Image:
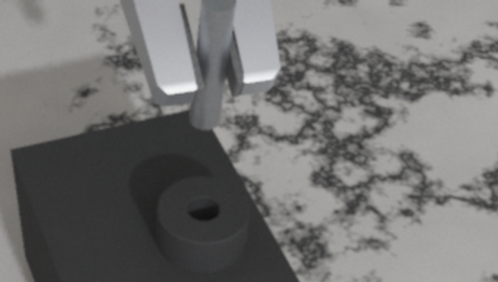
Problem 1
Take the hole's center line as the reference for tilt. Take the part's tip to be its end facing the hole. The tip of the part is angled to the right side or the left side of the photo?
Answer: It is angled to the left side.
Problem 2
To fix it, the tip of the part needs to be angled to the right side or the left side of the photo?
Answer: It needs to be angled to the right side.
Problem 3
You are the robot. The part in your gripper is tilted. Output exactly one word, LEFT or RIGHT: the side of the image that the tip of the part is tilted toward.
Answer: LEFT
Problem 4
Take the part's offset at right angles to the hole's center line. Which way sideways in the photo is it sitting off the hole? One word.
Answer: left
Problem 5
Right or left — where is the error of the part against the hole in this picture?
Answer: Left
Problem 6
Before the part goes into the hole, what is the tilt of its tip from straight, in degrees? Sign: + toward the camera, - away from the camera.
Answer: -2°
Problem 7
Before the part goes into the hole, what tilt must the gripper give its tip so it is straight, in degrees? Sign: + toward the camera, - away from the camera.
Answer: +2°
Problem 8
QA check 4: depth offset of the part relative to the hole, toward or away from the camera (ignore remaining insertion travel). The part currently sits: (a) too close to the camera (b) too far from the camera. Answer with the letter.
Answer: b
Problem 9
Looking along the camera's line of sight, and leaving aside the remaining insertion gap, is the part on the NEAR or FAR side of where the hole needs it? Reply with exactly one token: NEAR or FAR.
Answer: FAR
